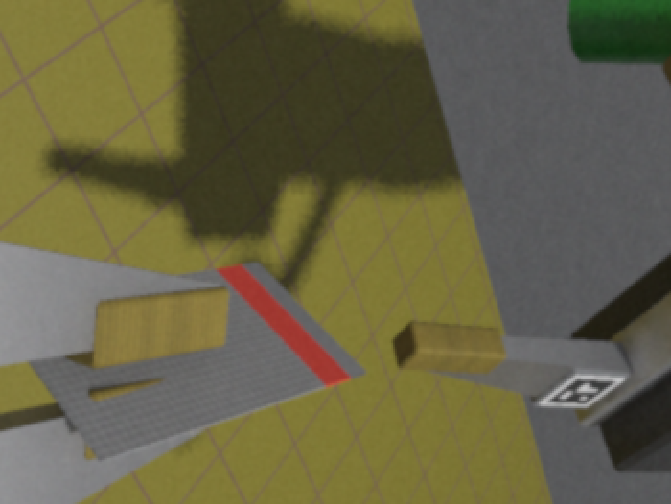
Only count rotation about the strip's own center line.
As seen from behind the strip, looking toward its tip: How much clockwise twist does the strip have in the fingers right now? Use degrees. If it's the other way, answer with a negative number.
30
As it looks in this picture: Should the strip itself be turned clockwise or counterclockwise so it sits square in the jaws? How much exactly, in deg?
Counterclockwise, 30 degrees
